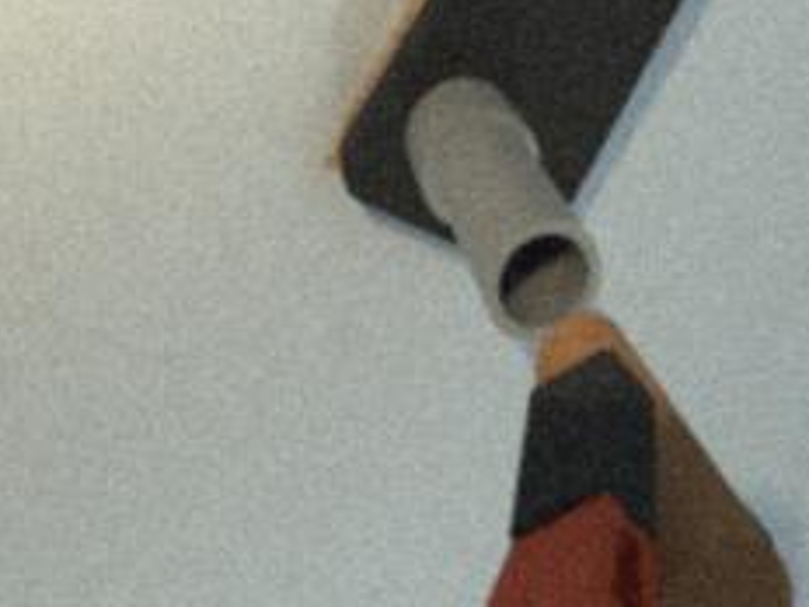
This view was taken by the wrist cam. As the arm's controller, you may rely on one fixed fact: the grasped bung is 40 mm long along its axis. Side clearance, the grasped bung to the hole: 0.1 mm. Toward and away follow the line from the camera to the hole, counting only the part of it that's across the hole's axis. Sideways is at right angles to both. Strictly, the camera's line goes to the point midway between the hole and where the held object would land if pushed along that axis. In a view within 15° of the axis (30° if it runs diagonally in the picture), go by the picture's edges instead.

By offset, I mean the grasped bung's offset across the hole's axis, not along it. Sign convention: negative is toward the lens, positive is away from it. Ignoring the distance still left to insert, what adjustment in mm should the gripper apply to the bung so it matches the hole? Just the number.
-2.8
